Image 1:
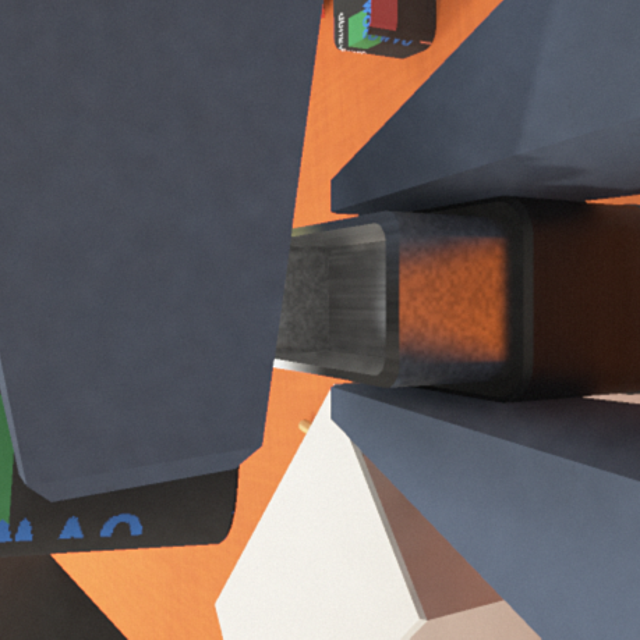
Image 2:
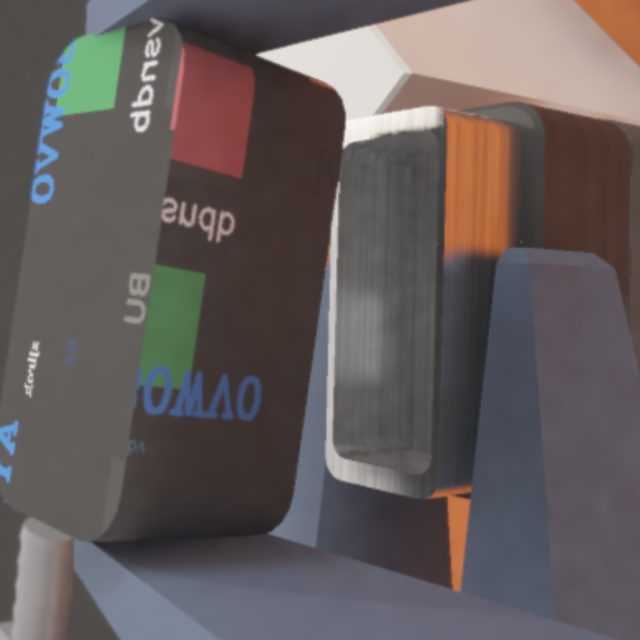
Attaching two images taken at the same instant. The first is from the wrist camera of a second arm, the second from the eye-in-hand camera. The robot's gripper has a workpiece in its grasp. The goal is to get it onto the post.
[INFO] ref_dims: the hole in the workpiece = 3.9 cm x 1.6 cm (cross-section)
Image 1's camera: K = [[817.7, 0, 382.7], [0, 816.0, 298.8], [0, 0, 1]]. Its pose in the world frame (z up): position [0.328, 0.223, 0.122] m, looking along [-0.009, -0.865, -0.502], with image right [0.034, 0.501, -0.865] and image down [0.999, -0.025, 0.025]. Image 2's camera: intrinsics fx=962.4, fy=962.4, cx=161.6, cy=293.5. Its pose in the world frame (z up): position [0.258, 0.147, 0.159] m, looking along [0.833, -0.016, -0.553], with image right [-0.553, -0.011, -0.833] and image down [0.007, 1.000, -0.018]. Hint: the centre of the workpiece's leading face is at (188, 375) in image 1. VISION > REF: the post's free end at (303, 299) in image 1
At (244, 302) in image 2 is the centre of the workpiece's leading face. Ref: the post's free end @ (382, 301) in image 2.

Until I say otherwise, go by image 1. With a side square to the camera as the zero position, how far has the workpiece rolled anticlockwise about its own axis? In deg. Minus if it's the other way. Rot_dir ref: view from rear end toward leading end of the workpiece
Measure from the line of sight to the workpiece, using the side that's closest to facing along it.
-7
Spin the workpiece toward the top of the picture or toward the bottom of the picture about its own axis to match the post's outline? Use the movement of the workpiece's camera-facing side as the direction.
Up
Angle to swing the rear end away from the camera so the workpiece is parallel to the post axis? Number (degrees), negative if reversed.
-6
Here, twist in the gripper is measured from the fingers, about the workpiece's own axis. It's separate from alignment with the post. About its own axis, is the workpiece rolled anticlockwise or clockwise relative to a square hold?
Clockwise
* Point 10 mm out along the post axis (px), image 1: (208, 299)
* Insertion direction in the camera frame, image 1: [0.86, 0.00, 0.50]
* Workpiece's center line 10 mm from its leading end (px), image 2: (168, 288)
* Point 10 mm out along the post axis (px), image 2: (310, 300)
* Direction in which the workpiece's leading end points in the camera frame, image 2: [0.77, 0.13, 0.62]
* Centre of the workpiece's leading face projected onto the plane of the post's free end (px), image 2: (331, 303)
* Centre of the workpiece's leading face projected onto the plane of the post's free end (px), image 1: (304, 370)
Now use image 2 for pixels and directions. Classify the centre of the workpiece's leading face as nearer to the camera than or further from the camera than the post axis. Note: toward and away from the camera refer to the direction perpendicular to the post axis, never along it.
Further
